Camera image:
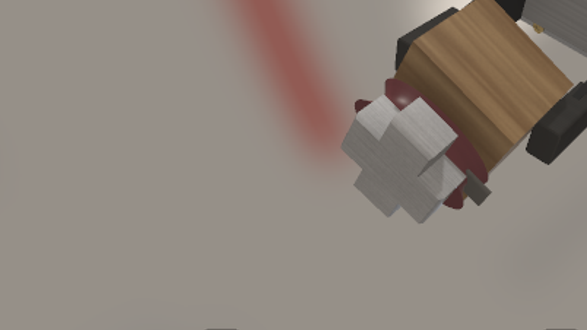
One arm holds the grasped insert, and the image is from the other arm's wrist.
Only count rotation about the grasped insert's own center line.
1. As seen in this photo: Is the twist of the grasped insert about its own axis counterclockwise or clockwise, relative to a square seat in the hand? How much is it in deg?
Clockwise, 20 deg
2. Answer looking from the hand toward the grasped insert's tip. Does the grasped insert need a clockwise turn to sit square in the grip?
Yes
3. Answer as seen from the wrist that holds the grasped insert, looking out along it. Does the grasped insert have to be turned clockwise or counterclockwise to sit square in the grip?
Clockwise
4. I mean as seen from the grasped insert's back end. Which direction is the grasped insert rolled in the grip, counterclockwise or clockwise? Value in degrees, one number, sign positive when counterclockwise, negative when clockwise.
20
